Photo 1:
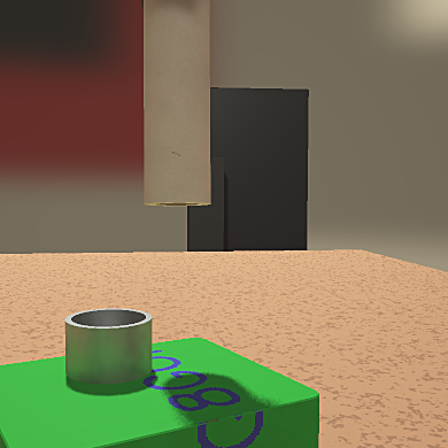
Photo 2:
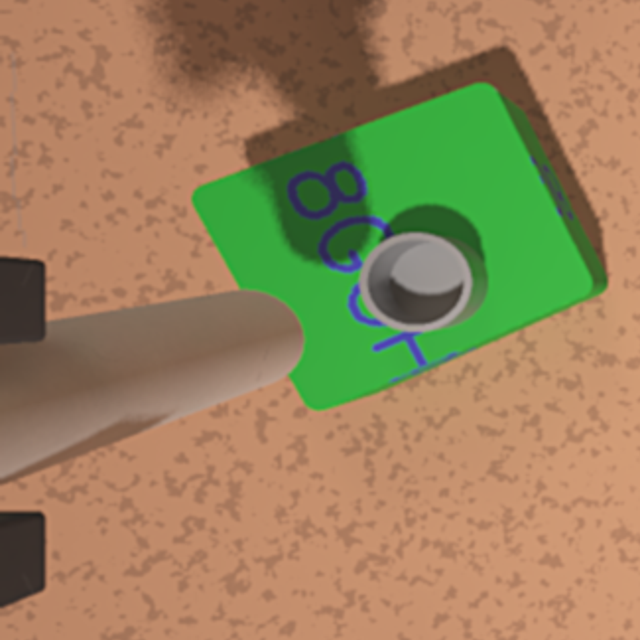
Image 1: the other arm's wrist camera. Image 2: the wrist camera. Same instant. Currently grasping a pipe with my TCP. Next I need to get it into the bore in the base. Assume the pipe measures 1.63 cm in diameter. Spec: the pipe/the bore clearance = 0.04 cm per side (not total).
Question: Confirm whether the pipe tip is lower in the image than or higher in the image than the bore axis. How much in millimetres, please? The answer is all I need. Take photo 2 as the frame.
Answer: Lower, 7.8 mm

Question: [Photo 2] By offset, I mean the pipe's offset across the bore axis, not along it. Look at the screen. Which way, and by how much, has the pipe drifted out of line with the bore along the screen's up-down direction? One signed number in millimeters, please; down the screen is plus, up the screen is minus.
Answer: +7.8 mm

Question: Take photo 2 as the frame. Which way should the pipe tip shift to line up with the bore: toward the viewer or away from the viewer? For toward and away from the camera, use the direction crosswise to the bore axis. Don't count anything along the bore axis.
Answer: Toward

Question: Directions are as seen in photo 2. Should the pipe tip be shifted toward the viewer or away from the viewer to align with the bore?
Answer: Toward

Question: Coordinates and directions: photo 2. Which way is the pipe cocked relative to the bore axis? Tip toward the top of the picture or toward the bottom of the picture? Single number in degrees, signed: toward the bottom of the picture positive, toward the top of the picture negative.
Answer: -5

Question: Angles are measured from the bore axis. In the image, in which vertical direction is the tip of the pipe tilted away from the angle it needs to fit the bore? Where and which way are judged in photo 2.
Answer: Up
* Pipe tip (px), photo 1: (177, 204)
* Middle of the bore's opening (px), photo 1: (108, 317)
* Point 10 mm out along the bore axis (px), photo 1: (108, 274)
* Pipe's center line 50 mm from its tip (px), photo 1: (176, 2)
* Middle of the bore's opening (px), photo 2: (416, 282)
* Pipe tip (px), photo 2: (246, 339)
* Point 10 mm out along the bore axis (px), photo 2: (396, 282)
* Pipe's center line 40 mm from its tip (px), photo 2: (47, 392)
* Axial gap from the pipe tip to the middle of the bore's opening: 25.7 mm
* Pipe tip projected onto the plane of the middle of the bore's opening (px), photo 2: (322, 329)
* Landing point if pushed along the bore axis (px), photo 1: (177, 308)
